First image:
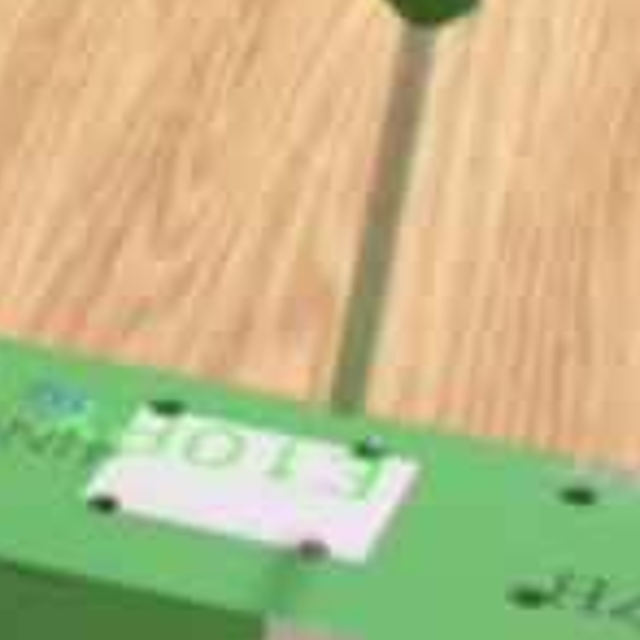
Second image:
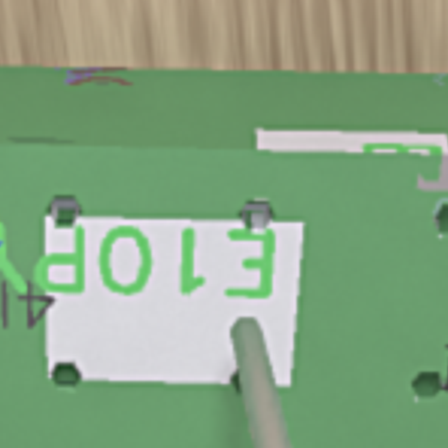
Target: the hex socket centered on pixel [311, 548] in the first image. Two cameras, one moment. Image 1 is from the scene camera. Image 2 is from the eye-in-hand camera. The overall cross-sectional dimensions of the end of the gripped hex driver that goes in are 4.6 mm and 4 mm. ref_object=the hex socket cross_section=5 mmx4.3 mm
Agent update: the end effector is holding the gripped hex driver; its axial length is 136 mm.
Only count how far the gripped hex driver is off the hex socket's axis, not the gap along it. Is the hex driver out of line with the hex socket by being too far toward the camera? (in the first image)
No
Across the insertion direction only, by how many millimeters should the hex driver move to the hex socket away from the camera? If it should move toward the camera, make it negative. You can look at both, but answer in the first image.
-15.0 mm
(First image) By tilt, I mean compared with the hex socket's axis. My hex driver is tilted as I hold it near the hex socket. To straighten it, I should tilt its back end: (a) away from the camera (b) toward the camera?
a
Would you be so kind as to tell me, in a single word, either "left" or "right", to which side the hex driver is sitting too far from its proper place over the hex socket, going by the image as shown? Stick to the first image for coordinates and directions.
right
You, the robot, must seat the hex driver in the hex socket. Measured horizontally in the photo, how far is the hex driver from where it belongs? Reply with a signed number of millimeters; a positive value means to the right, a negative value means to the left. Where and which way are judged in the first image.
+2.5 mm
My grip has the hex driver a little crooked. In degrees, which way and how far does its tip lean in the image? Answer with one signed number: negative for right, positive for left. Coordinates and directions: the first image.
5°
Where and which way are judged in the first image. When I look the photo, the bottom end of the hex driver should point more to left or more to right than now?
right
